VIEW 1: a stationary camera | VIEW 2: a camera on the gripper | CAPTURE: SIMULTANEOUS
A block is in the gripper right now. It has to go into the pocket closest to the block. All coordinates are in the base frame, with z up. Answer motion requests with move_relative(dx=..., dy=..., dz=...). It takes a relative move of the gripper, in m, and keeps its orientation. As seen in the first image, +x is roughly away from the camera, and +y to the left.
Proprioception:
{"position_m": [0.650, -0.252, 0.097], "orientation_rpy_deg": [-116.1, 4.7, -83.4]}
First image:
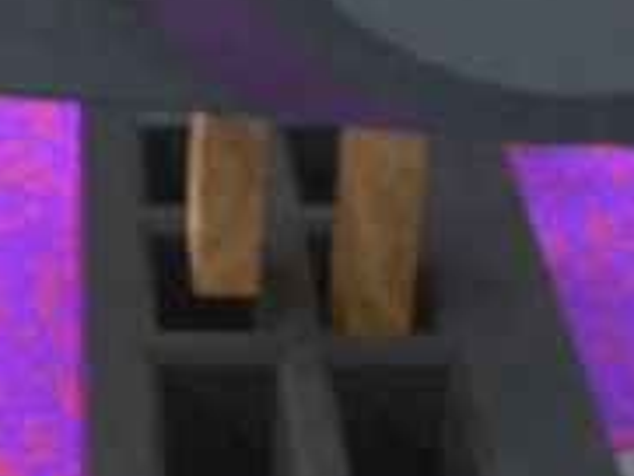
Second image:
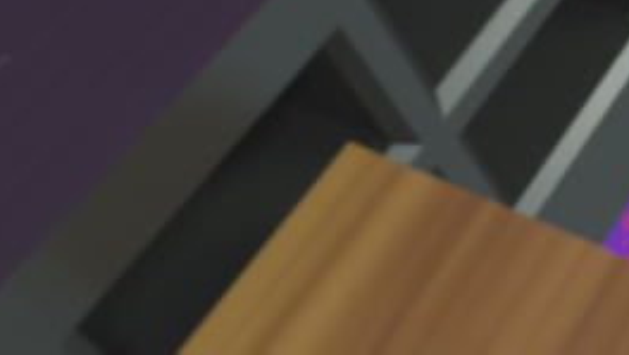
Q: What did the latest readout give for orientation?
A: [-116.1, 4.7, -83.4]
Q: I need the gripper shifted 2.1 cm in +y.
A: move_relative(dx=0.000, dy=0.021, dz=0.000)
